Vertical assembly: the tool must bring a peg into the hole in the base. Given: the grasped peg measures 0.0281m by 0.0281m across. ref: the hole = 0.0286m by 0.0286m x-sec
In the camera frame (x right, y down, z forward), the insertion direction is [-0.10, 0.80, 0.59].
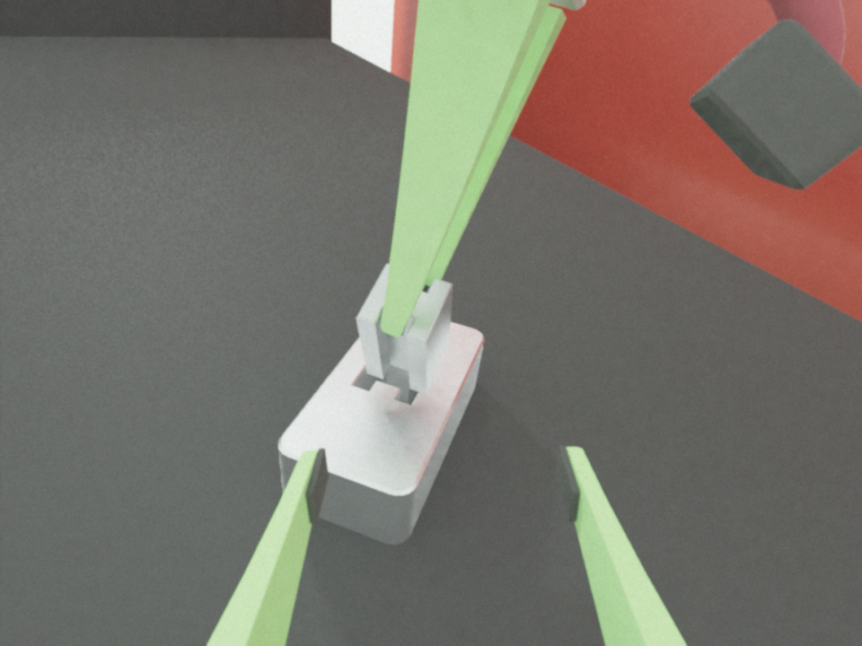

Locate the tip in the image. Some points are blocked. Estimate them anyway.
[409, 358]
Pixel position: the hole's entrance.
[393, 374]
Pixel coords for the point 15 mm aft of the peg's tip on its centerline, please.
[407, 340]
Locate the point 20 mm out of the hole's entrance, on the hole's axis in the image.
[396, 341]
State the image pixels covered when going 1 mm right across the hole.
2.2
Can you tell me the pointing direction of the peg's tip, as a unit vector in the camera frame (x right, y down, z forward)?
[0.00, 0.55, 0.84]
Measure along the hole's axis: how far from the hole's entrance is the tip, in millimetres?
12.4 mm
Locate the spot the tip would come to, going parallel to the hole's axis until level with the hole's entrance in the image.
[407, 378]
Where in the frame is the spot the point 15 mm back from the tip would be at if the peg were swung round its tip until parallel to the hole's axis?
[411, 331]
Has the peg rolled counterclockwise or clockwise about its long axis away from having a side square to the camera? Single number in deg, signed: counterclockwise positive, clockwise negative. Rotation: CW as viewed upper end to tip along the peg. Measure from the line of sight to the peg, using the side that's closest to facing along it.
-26
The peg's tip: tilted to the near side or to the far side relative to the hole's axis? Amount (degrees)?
21° to the far side
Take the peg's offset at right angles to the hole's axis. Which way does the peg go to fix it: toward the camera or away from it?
Away from the camera, 2.0 mm.
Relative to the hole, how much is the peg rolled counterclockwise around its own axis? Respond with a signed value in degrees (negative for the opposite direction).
-1
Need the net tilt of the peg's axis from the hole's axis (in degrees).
21
